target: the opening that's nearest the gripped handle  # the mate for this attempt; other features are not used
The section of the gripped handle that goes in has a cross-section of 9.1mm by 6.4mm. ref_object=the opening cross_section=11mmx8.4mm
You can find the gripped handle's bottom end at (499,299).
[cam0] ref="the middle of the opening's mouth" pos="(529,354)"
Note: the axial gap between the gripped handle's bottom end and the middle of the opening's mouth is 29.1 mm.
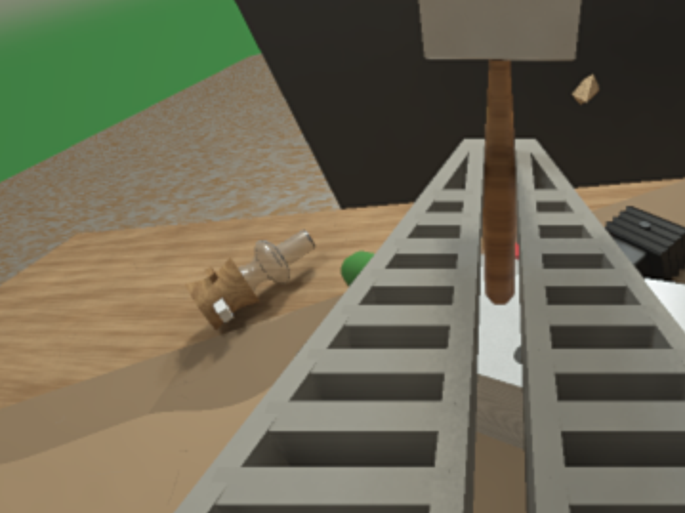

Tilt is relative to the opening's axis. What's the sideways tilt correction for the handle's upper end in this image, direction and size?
Left, 12°
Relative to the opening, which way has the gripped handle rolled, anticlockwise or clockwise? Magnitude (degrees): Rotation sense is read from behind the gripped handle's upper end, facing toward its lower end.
Anticlockwise, 25 degrees
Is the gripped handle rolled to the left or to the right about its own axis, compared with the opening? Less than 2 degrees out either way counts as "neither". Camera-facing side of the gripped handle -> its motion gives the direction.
Right
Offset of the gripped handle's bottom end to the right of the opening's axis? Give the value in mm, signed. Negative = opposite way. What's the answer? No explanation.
-2.8
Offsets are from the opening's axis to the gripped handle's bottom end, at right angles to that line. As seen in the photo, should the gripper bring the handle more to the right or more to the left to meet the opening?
It should bring it more to the right.
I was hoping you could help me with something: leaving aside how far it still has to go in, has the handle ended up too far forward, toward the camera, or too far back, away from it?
forward
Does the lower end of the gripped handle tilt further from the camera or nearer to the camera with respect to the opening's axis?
Further
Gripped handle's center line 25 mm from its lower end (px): (499,242)
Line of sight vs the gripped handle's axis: 36 degrees
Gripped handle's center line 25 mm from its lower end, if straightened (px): (475,235)
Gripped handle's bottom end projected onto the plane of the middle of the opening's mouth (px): (523,364)
